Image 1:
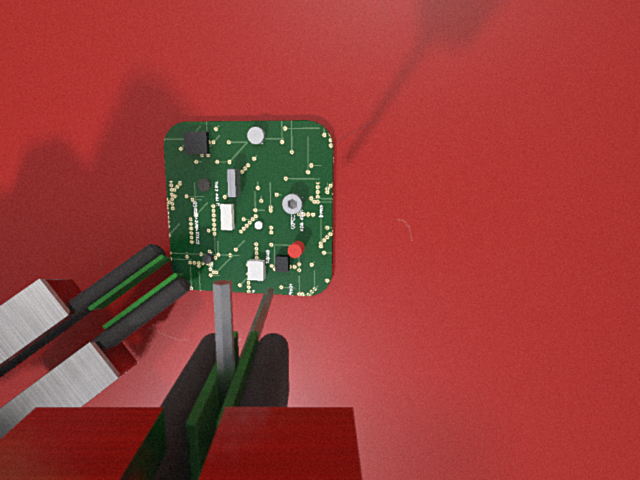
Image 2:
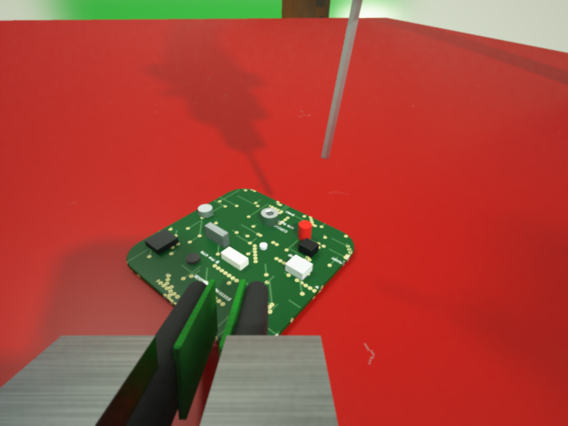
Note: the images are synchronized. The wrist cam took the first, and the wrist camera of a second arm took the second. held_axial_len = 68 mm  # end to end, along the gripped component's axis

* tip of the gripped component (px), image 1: (269, 291)
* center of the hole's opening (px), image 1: (292, 204)
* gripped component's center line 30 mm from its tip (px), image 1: (257, 327)
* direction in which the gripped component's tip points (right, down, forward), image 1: [0.00, -0.20, 0.98]
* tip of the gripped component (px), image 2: (324, 157)
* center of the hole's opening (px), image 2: (269, 212)
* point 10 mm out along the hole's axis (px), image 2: (269, 193)
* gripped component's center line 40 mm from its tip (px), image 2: (352, 24)
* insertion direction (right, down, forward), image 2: [-0.03, 0.81, 0.59]
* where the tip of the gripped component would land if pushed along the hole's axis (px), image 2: (316, 235)
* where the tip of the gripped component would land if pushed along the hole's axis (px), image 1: (293, 265)
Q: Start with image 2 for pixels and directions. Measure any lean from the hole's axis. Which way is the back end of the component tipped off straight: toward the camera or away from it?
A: The back end is tipped away from the camera.
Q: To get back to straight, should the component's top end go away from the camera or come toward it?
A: Toward
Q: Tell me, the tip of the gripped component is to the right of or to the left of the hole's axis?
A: right
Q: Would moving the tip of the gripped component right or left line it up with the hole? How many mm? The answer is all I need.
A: left, 20.2 mm
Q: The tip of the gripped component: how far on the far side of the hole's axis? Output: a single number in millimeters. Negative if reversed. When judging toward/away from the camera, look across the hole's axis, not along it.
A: -13.9
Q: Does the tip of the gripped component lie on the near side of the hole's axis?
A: yes
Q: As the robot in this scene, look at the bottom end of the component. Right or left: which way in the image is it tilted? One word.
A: left
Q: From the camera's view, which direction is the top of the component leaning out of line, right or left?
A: Right
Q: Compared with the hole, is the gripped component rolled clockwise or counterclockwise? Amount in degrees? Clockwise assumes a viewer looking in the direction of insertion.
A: Can't tell exactly from this view: somewhere between 15 deg clockwise and 16 deg counterclockwise. A closer look or another angle would help.
